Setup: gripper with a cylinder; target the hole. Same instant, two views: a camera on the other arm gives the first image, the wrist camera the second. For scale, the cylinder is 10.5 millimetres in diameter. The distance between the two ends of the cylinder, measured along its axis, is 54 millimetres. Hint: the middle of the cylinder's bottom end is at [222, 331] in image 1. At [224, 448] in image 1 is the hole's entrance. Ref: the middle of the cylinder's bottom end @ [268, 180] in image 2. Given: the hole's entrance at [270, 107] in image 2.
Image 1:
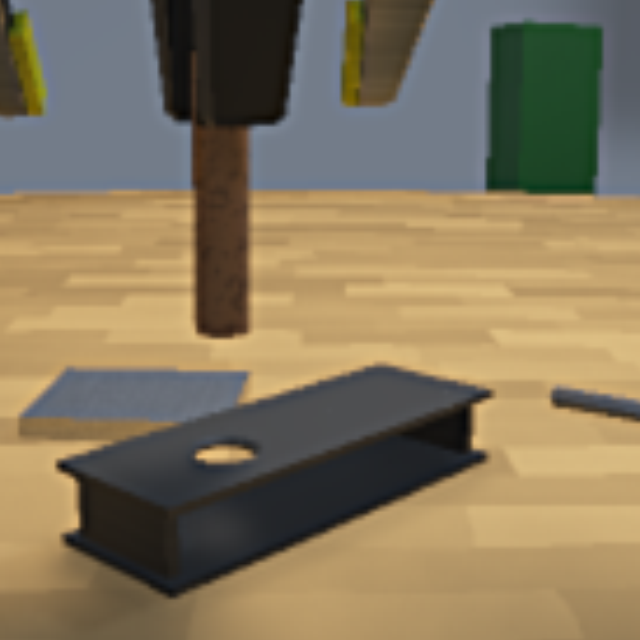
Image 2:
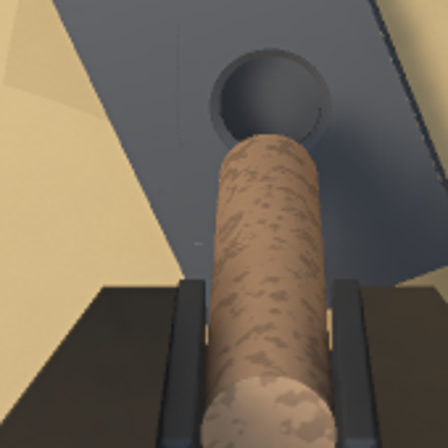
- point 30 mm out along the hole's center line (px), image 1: [221, 301]
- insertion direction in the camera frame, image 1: [-0.01, 0.95, 0.31]
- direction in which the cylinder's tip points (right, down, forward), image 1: [-0.01, 0.95, 0.31]
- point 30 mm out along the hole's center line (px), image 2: [271, 203]
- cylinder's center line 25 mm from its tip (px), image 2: [268, 279]
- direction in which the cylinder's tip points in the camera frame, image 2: [0.00, -0.39, 0.92]
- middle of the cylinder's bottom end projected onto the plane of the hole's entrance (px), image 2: [268, 105]
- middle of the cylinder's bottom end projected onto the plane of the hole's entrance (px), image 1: [224, 448]
